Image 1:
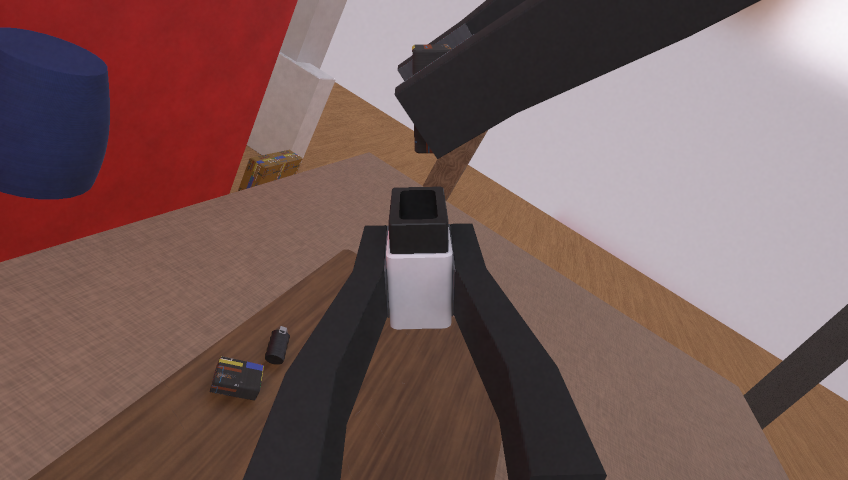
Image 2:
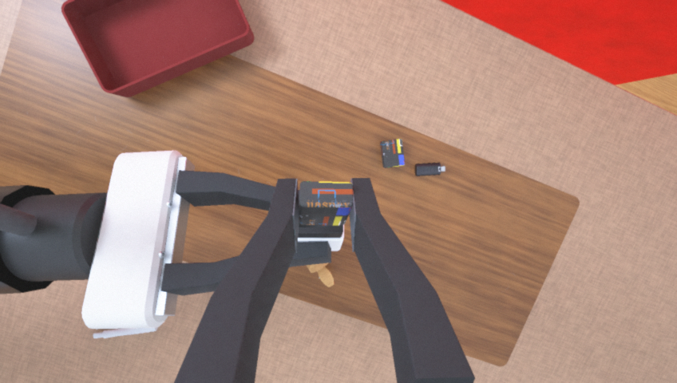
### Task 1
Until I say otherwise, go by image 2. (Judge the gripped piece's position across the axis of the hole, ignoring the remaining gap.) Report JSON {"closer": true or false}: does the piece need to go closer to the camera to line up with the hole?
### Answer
{"closer": false}

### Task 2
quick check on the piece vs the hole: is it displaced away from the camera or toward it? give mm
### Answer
toward the camera, 5.3 mm

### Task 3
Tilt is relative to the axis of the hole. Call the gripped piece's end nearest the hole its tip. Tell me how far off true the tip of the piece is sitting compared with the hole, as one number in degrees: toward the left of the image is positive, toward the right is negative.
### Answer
2°

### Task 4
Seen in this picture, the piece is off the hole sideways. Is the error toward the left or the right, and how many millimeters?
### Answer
Toward the right, 3.7 mm

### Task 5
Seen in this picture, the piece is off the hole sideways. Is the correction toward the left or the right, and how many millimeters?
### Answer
Toward the left, 3.7 mm

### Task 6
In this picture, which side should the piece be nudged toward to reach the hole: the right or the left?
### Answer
It should be nudged toward the left.
